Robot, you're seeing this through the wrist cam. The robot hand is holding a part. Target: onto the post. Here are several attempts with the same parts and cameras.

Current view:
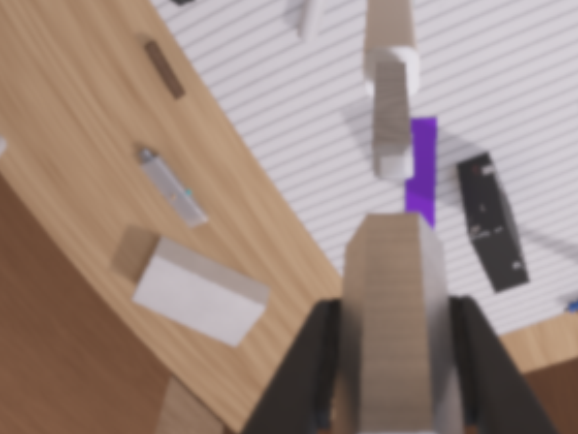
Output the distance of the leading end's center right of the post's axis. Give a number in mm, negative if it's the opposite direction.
0

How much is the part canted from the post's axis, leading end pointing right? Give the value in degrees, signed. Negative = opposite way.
0

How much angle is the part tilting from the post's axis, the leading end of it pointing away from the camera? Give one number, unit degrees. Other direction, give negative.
0

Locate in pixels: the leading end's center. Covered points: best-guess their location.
(393, 244)

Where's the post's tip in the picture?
(392, 166)

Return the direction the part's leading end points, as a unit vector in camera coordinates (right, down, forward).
[-0.01, -0.52, 0.85]

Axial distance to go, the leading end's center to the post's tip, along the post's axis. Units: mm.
28 mm

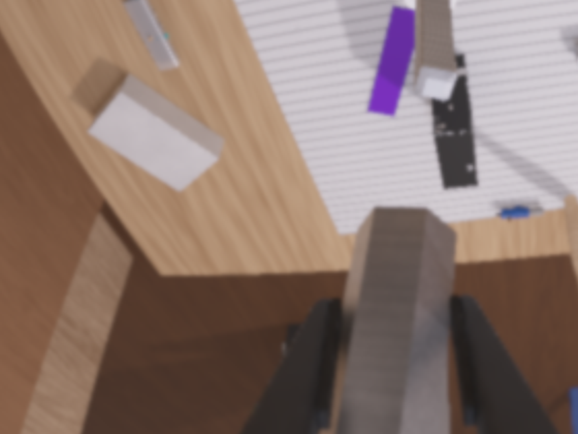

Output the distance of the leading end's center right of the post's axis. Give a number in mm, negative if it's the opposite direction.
-6

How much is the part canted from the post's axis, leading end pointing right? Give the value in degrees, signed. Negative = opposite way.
6

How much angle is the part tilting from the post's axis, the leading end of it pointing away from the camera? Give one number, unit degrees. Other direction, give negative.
-6

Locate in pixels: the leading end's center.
(406, 229)

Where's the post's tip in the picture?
(435, 88)

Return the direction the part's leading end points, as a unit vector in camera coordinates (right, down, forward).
[0.12, -0.76, 0.64]

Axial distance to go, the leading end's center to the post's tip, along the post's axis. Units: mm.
51 mm

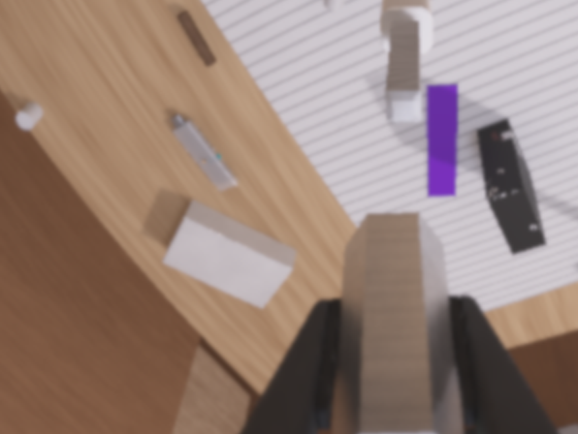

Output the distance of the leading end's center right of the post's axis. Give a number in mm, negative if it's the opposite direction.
-1

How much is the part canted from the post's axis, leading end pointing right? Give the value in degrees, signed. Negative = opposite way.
-2

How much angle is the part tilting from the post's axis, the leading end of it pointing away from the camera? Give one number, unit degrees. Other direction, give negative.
2

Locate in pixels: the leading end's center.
(393, 244)

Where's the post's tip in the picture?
(403, 110)

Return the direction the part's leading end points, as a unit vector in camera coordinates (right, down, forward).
[-0.01, -0.52, 0.85]

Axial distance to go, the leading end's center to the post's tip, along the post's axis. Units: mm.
50 mm

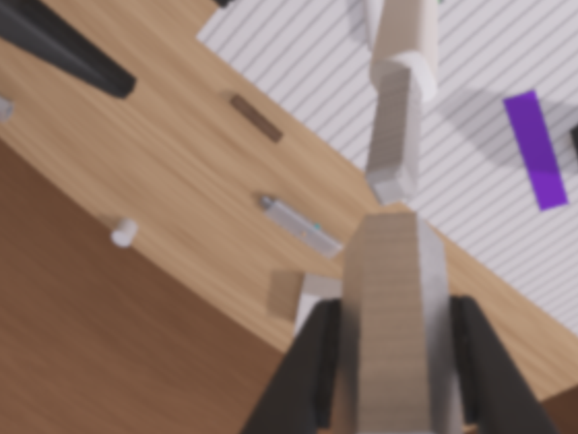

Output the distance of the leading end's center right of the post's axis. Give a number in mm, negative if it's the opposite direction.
2

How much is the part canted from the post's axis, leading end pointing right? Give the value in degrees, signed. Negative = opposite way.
-4

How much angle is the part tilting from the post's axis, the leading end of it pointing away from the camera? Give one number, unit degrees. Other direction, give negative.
2

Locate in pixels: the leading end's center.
(393, 244)

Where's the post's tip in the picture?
(390, 191)

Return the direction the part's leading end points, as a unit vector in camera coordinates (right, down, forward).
[-0.01, -0.52, 0.85]

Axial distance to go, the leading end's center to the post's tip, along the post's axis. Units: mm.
16 mm

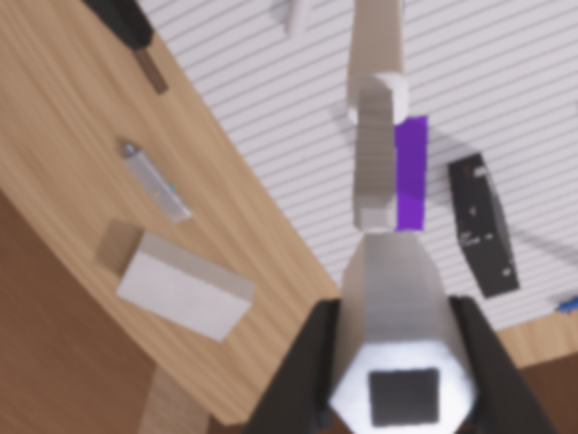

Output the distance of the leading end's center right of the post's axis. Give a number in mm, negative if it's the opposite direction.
3

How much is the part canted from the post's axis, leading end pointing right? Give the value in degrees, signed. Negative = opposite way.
-2

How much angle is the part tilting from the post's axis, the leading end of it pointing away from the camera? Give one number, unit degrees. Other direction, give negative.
26

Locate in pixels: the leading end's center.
(390, 270)

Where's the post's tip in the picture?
(374, 218)

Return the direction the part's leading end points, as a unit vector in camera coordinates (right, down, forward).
[-0.05, -0.14, 0.99]

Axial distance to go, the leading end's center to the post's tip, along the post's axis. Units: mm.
12 mm

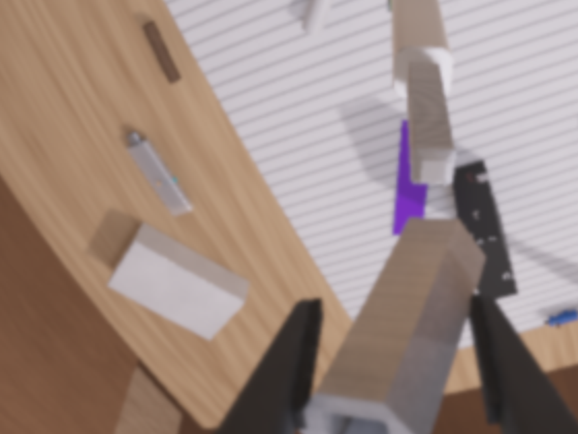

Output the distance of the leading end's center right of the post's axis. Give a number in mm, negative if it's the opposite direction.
-1

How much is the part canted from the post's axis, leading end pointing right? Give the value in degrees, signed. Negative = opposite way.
16

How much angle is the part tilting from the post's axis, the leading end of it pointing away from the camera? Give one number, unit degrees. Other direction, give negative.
10

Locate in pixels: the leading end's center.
(437, 253)

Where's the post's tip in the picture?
(433, 171)

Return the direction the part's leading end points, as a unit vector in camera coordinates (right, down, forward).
[0.28, -0.39, 0.88]

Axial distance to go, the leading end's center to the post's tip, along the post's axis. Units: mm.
23 mm

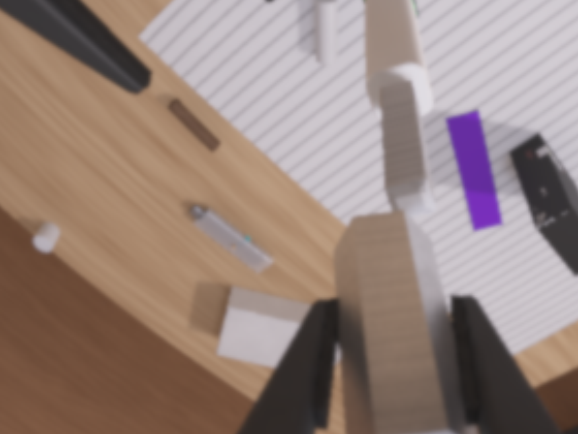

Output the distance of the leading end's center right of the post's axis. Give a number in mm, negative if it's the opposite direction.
-7

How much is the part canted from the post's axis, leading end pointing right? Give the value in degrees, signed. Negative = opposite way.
-4

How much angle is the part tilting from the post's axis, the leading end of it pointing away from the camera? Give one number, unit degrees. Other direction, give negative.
-1

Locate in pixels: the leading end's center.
(382, 244)

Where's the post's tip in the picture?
(411, 205)

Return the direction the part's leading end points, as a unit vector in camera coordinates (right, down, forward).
[-0.12, -0.53, 0.84]

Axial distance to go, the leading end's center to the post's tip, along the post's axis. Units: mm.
11 mm

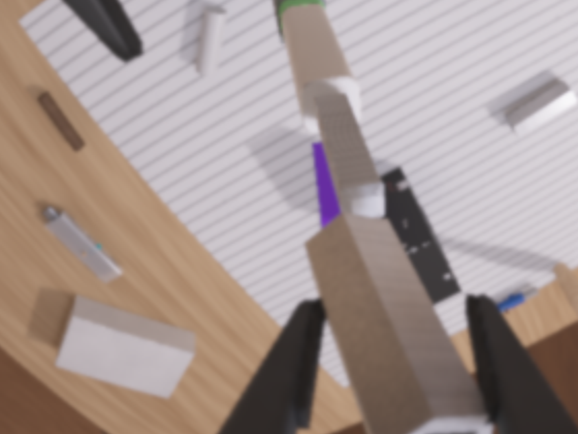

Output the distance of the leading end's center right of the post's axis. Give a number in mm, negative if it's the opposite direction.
-6

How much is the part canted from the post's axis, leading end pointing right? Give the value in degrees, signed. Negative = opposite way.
-5

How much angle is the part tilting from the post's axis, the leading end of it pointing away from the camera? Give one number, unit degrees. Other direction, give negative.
-1

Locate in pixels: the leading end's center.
(348, 248)

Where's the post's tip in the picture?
(364, 208)

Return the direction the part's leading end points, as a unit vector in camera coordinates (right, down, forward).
[-0.32, -0.49, 0.81]

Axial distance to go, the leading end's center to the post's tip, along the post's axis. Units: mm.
15 mm
